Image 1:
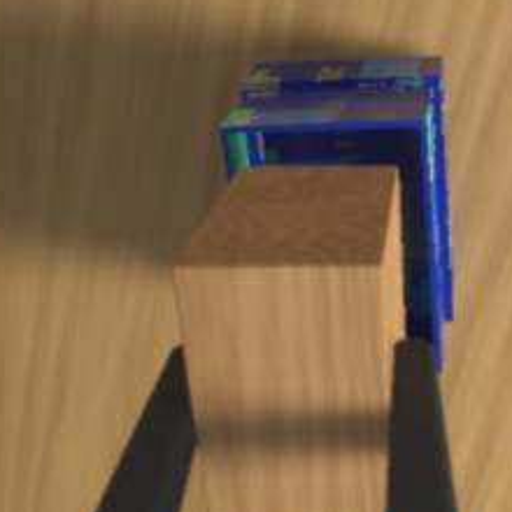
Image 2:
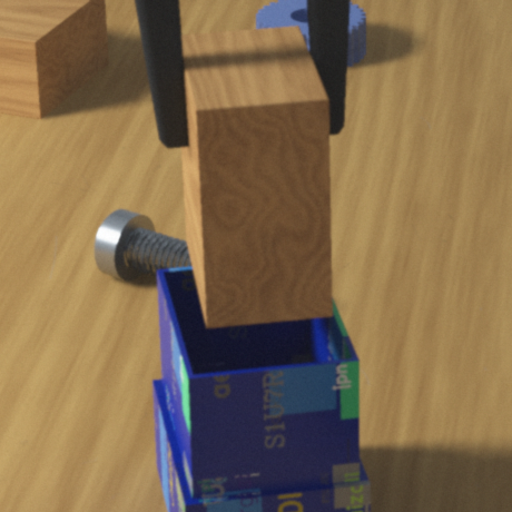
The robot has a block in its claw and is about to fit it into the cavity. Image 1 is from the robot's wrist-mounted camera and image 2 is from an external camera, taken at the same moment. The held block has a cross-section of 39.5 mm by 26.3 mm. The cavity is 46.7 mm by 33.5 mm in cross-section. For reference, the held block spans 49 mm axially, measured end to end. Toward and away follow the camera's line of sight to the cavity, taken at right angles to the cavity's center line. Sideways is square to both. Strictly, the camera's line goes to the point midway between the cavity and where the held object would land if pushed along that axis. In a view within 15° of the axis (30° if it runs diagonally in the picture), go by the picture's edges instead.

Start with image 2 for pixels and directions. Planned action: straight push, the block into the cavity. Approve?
Not yet. Roll the block 2° anticlockwise, as seen from its tail end. Then slide it straight in.
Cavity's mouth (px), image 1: (337, 257)
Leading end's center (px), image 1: (327, 276)
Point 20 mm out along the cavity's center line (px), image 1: (324, 298)
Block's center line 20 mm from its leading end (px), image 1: (315, 320)
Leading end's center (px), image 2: (257, 278)
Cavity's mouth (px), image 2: (254, 313)
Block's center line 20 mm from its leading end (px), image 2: (254, 194)
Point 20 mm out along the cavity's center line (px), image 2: (252, 230)
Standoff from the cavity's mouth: 8.2 mm
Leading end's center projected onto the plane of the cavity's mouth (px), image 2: (258, 311)
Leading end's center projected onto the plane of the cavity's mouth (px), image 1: (332, 260)
